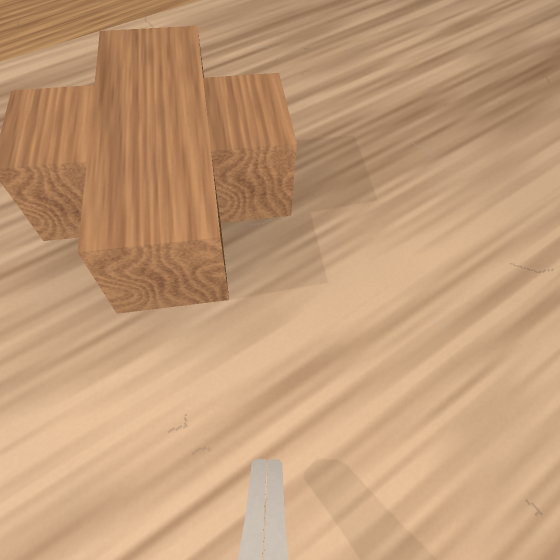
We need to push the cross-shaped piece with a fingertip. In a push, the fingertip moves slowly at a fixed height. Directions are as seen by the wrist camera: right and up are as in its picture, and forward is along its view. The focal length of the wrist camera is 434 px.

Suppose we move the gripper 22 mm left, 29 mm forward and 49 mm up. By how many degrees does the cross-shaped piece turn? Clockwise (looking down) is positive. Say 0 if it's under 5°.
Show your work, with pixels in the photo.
The push goes from (266, 466) to (182, 219).
In the photo, it goes mostly up.
The center of mass is at (160, 157). Projected to the push's height, it's at (161, 161).
The push's line passes through the center of mass.
Pushing up, through the center of mass, slides it with almost no turn.
Answer: 0

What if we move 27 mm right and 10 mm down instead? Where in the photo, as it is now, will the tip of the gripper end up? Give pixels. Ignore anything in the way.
(413, 523)

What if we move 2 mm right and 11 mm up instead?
(276, 406)
